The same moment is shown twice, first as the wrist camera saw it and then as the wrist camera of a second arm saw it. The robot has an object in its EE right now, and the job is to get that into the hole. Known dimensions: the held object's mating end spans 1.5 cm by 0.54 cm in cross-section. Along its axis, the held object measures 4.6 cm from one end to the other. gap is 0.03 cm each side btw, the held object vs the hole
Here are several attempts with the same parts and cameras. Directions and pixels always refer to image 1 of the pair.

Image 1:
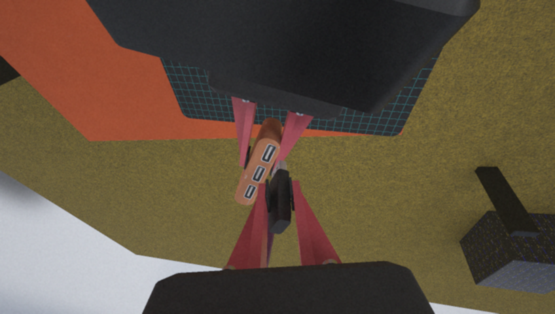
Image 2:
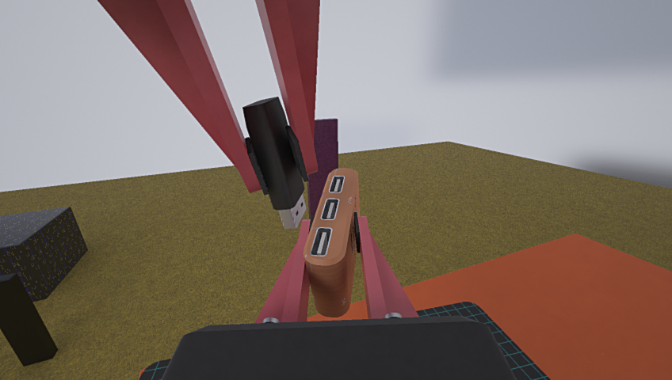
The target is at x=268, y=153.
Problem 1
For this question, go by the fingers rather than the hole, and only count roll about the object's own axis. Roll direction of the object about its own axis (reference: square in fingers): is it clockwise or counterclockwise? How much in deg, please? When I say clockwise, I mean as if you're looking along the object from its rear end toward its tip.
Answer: 28° clockwise
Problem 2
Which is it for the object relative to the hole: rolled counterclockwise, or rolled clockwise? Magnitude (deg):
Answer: 0°
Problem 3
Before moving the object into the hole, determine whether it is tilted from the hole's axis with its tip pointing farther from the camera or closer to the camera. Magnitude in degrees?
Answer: 10° closer
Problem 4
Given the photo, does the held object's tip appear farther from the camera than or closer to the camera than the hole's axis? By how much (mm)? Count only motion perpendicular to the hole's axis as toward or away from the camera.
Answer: 2.5 mm farther
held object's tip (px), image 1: x=279, y=167
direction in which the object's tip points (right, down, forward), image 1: [0.02, -0.70, 0.72]
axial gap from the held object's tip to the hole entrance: 12.3 mm

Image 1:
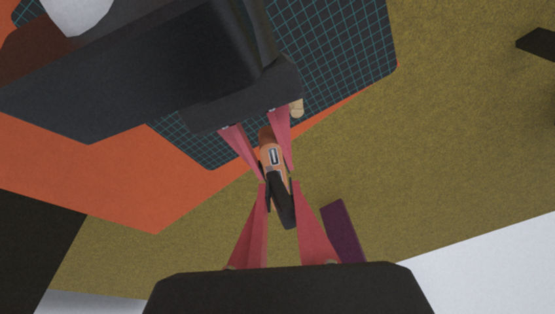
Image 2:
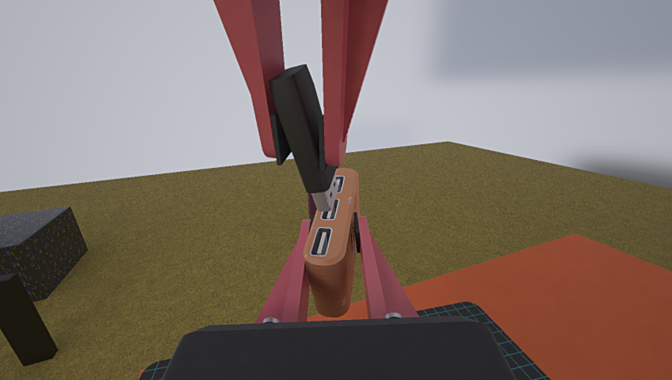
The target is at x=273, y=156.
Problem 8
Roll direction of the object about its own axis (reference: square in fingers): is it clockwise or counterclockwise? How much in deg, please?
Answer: 2° counterclockwise
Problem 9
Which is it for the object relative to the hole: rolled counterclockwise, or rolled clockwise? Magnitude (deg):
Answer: 2° clockwise
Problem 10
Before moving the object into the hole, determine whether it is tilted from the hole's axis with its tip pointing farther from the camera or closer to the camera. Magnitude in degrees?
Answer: 1° farther
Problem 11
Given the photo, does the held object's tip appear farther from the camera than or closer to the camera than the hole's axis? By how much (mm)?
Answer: 1.4 mm farther
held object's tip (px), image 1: x=270, y=174
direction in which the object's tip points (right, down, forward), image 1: [-0.24, -0.46, 0.86]
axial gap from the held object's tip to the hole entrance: 21.5 mm

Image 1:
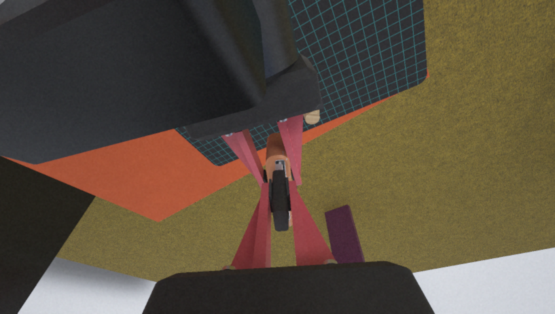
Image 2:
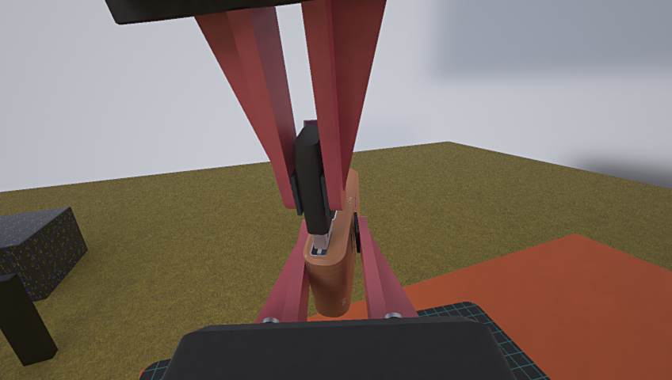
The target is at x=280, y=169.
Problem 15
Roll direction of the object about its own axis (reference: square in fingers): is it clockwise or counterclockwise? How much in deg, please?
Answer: 0°
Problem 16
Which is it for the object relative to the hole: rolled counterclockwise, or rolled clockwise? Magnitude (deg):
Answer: 0°
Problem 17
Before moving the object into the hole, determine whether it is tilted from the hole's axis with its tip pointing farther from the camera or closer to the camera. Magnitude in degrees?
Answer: 0°
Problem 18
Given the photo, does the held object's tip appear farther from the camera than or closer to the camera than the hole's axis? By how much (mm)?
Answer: 1.3 mm farther
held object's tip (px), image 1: x=279, y=172
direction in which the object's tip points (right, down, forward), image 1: [0.02, -0.52, 0.85]
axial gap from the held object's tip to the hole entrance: 1.7 mm

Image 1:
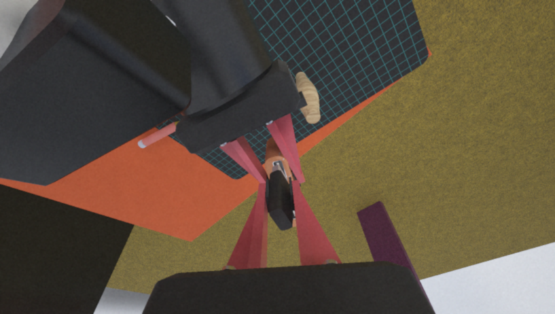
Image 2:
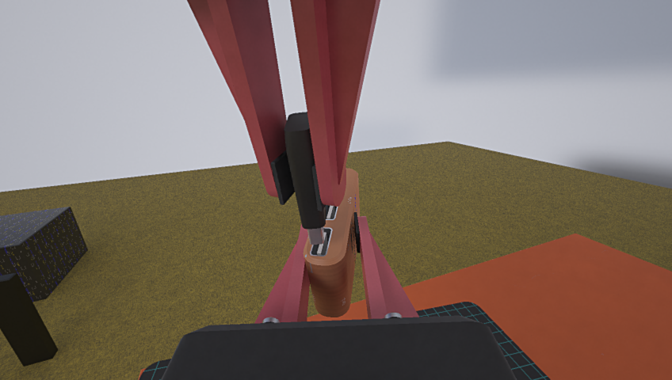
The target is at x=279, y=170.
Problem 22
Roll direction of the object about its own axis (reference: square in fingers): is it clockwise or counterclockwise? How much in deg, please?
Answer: 22° counterclockwise
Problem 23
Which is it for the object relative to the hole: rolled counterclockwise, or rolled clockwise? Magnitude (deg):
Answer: 11° counterclockwise
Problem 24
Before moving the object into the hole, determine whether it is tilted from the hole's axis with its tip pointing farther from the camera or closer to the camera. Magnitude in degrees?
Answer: 0°
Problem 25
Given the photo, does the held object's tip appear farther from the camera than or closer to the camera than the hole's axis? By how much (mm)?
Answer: 2.0 mm closer
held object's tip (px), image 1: x=279, y=173
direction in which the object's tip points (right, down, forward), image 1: [0.02, -0.48, 0.87]
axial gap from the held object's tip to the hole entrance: 7.5 mm
